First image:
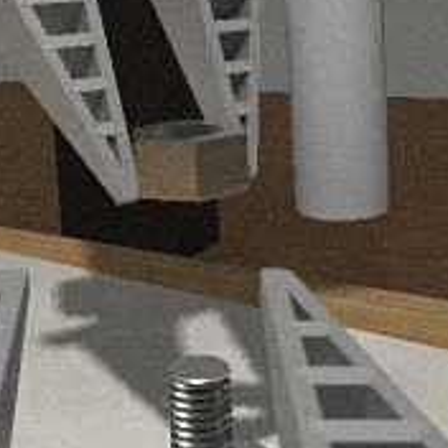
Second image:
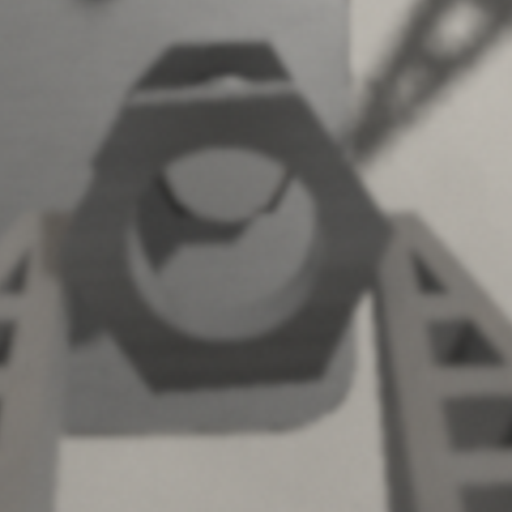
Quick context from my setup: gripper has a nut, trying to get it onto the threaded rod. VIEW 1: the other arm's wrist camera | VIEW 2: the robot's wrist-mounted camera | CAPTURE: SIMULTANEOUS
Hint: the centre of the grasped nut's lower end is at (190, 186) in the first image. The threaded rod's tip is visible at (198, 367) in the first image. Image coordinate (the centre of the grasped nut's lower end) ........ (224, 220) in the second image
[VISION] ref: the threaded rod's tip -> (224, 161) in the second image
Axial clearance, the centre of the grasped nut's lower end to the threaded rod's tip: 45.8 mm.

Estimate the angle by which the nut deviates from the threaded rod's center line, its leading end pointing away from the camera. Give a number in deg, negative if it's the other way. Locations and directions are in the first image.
0
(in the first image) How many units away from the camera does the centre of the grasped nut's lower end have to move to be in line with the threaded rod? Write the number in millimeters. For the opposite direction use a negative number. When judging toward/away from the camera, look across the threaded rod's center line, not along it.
-0.1
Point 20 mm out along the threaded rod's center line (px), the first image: (194, 289)
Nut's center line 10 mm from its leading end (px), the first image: (188, 145)
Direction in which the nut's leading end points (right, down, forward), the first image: [0.05, 0.98, 0.19]
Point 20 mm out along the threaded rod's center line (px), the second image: (225, 183)
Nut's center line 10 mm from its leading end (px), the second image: (225, 238)
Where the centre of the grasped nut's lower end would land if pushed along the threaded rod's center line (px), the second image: (223, 161)
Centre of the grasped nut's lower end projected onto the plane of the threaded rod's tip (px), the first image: (199, 366)
